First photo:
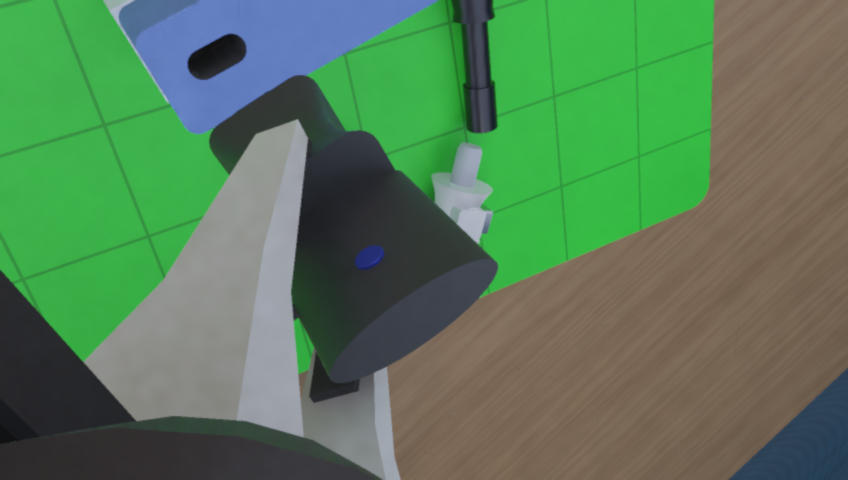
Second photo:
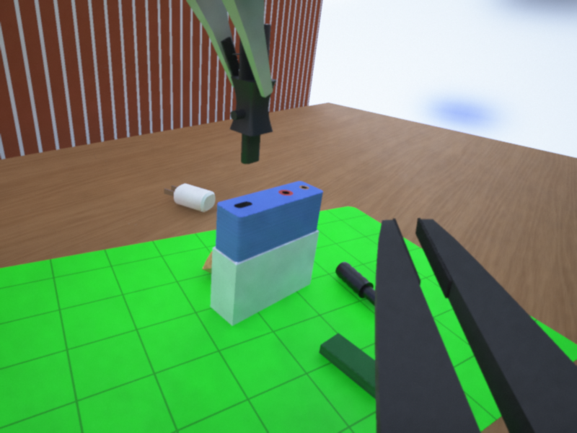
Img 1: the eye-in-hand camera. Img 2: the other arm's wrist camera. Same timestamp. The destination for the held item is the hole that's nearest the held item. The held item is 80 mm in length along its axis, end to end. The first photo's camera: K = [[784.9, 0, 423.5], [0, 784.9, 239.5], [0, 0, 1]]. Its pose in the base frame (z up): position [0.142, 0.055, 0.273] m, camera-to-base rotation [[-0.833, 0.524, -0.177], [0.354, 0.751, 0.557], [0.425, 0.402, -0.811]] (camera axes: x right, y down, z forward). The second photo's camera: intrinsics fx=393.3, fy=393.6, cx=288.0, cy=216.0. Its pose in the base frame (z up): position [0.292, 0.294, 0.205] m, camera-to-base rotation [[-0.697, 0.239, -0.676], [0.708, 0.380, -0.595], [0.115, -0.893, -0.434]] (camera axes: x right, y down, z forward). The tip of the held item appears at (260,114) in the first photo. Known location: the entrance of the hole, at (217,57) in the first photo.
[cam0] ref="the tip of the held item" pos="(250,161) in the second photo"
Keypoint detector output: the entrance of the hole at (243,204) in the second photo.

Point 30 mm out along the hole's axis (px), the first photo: (249,89)
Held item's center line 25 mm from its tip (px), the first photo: (292,157)
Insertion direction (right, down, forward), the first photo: [-0.42, -0.40, 0.81]
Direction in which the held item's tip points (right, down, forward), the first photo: [-0.39, -0.42, 0.82]
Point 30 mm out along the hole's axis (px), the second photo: (246,163)
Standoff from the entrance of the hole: 32.9 mm
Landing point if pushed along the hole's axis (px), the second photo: (246,207)
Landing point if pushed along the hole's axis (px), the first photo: (224,75)
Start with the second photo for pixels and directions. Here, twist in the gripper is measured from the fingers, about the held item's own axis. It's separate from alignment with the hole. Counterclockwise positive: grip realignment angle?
-5°
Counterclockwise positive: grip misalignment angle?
+5°
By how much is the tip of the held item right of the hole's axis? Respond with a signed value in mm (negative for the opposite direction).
2.4
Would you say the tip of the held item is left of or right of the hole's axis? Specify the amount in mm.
2.4 mm right
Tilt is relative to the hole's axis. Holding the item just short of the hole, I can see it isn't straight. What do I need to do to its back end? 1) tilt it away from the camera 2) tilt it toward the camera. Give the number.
1
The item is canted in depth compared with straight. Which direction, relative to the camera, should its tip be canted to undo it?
Toward the camera
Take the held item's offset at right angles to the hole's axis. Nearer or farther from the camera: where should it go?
farther
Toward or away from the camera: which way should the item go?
Away from the camera
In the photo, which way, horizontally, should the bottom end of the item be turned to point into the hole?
Left
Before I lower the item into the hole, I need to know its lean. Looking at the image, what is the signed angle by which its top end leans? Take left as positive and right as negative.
2°
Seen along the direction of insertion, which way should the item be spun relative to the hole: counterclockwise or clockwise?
It should be spun clockwise.
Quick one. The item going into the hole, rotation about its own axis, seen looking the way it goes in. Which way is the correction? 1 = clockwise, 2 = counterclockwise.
1
